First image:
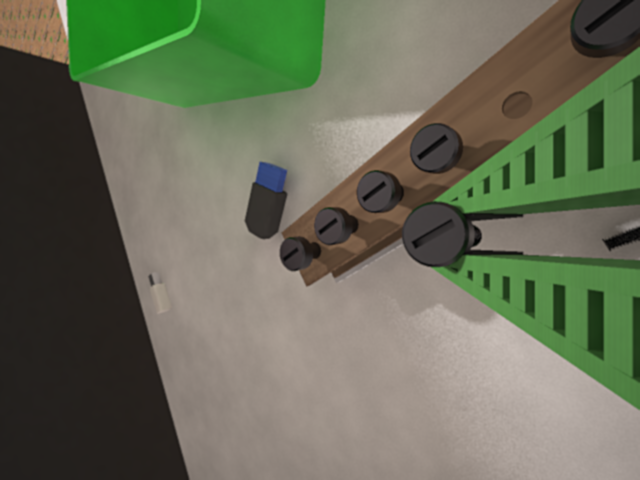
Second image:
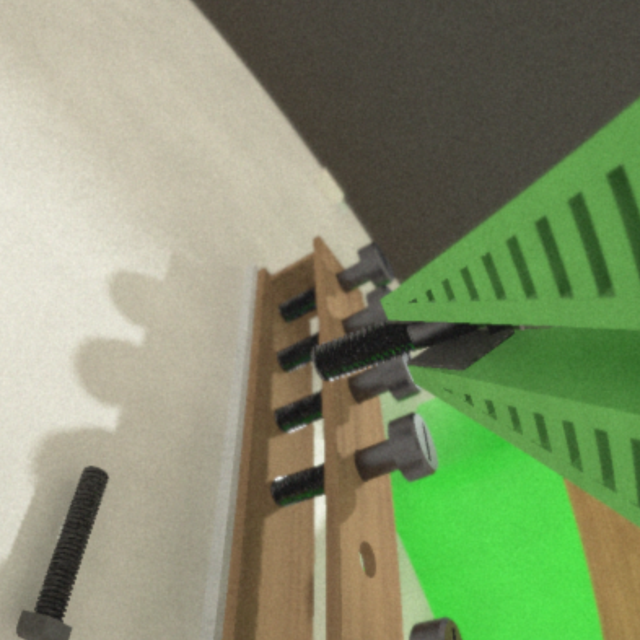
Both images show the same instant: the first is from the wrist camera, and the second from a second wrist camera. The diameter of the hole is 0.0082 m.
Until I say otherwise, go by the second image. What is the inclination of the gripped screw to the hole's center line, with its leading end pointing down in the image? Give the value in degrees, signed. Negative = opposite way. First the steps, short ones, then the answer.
Leading end at (320, 364)
20 mm back along its center line: (411, 331)
If it were straight, that would be at (408, 322)
The difference has a component of 9.6 px down in the image
At about 5.13 px/mm, that's 9.6 / 5.13 = 1.9 mm
Its rear end leans asin(1.9 / 20) = 5° that way, so its leading end points up in the image
Final answer: -5
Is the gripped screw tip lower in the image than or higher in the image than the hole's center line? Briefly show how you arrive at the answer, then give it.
Leading end at (320, 364), hole at (368, 559)
Gap along the axis ≈ 6.0 mm
Pushed straight in, it lands at (296, 375)
Its miss has a component of 199.9 px up in the image
Scale that way ≈ 4.77 px/mm
Offset = 199.9 / 4.77 = 41.9 mm
Final answer: higher
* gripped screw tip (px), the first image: (469, 236)
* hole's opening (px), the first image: (516, 105)
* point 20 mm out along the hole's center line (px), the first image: (506, 86)
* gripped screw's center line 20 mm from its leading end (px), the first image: (454, 235)
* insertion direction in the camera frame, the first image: [0.61, -0.08, 0.79]
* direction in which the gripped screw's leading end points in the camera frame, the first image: [0.58, 0.00, 0.82]
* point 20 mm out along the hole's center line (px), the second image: (458, 533)
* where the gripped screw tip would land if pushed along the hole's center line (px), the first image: (473, 234)
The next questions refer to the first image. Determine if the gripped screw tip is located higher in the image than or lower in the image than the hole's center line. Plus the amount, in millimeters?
40.9 mm lower
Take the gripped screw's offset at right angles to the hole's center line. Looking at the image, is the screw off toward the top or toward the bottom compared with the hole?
It's off toward the bottom of the image.
